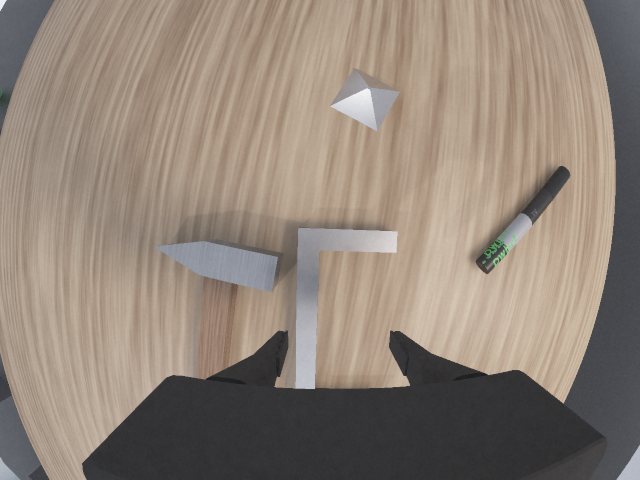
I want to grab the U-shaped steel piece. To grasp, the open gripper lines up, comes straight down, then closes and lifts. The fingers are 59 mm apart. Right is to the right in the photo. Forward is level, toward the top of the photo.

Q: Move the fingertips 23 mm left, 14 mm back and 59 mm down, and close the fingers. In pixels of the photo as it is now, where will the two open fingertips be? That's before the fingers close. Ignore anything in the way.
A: [269, 324] and [343, 326]

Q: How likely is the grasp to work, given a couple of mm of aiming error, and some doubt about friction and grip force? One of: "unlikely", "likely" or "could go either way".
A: likely

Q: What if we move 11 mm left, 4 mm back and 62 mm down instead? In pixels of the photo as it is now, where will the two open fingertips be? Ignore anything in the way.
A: [284, 312] and [359, 313]

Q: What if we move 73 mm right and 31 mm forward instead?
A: [415, 285] and [499, 282]

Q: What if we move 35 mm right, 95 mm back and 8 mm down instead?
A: [342, 446] and [419, 440]

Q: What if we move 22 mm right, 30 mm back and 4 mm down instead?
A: [326, 379] and [417, 376]
